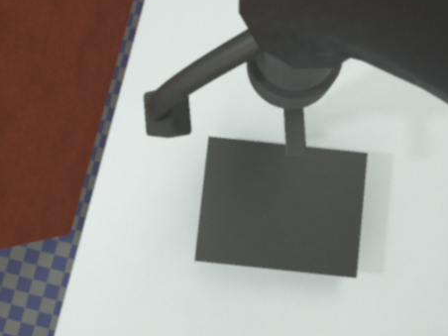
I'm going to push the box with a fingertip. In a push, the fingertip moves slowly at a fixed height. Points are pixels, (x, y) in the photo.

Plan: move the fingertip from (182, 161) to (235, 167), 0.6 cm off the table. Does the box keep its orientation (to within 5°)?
No
